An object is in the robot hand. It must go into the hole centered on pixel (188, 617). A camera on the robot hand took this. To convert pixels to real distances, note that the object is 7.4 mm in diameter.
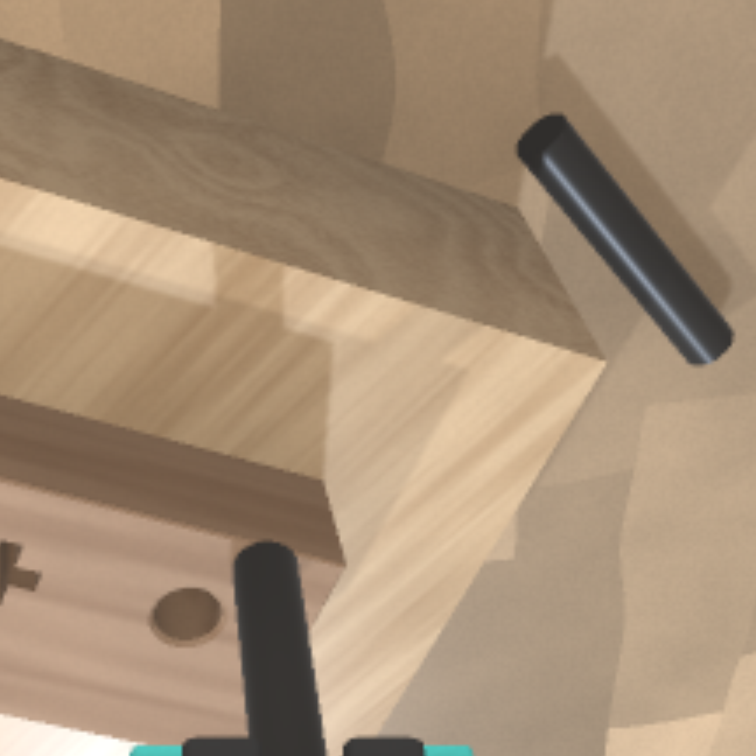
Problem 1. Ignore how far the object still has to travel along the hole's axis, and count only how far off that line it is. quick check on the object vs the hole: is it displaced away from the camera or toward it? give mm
toward the camera, 6 mm
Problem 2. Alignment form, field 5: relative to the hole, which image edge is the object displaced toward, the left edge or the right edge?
Right edge
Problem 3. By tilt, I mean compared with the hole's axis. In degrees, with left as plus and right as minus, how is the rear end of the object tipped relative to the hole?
+3°
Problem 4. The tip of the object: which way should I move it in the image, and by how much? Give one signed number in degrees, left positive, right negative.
3°
